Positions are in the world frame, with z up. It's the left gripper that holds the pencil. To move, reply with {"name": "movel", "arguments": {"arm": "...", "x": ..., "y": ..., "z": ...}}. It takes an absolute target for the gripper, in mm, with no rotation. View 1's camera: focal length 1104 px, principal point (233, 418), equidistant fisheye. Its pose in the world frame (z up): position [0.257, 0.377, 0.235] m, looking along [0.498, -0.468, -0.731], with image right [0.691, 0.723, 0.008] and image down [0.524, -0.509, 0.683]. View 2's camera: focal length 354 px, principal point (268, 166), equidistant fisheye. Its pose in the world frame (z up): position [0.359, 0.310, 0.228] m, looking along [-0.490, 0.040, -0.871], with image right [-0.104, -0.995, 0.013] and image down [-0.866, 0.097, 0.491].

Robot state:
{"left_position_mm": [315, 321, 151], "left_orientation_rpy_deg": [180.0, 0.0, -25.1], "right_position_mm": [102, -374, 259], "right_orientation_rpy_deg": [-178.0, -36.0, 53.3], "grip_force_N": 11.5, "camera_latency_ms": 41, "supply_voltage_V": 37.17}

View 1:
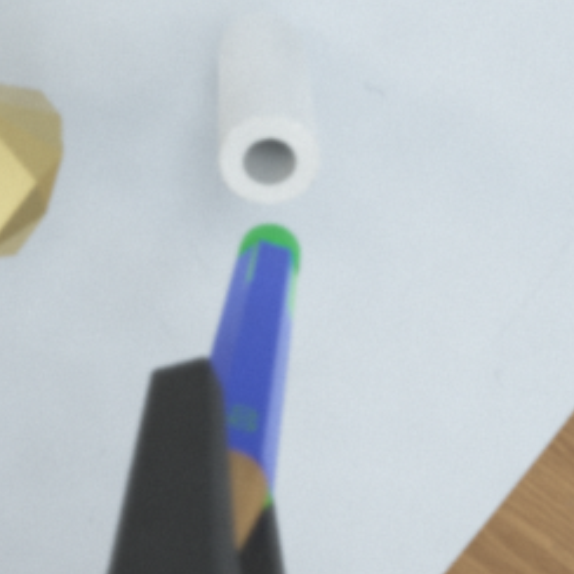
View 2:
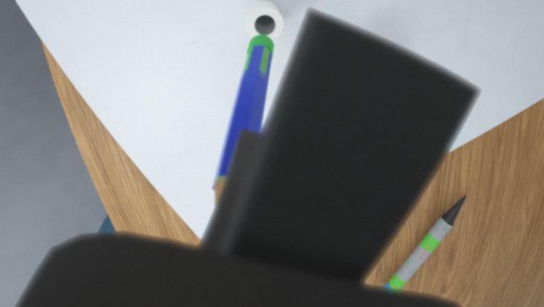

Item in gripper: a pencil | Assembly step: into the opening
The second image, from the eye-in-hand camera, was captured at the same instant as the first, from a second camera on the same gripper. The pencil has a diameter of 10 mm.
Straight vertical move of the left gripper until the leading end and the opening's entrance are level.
{"name": "movel", "arguments": {"arm": "left", "x": 315, "y": 321, "z": 115}}
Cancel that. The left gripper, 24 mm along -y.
{"name": "movel", "arguments": {"arm": "left", "x": 315, "y": 297, "z": 151}}
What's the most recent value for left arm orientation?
[180.0, 0.0, -25.1]
